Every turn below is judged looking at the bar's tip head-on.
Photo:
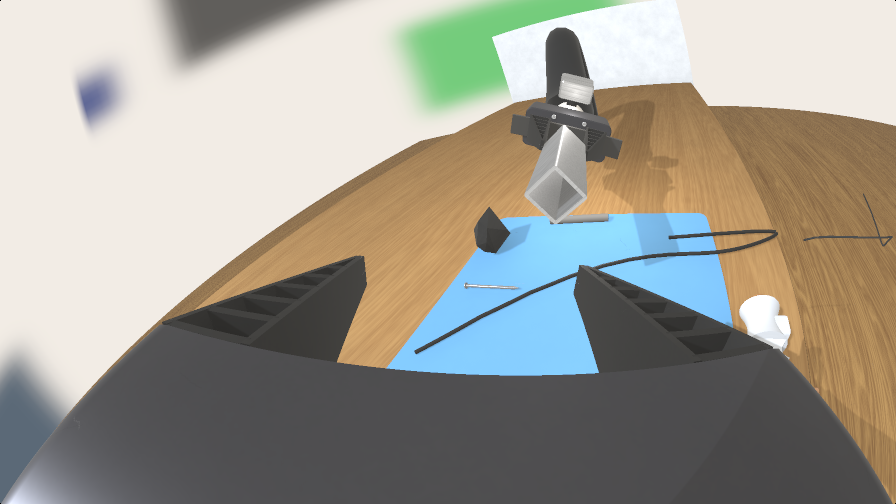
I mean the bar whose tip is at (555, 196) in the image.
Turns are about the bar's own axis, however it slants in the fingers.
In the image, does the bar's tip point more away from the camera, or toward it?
Toward
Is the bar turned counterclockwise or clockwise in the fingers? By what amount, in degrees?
Clockwise, 32°
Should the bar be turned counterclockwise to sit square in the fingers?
Yes
